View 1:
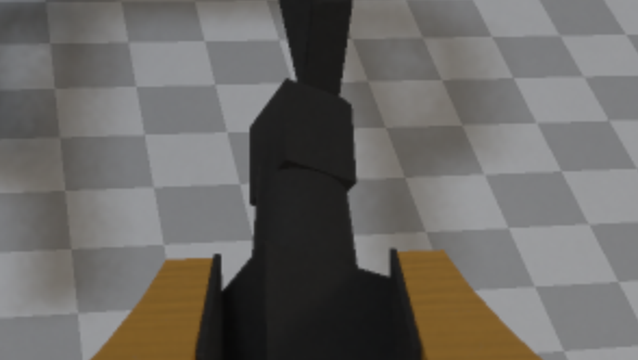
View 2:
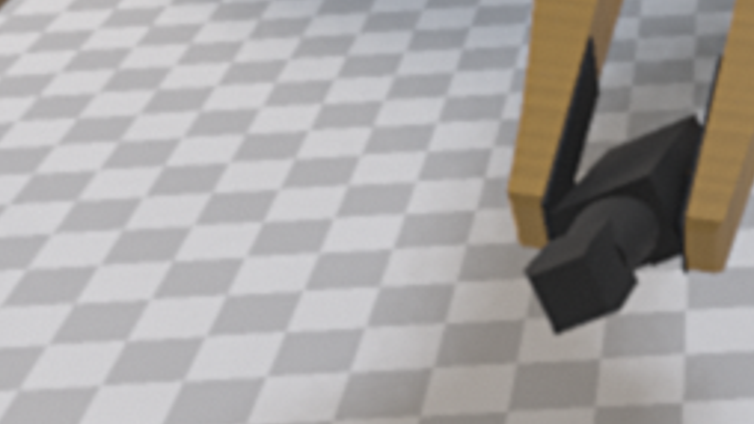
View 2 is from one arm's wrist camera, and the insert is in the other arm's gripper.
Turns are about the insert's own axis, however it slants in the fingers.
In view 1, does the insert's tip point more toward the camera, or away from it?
Away
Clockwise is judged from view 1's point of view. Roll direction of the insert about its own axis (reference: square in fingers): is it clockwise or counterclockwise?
Clockwise
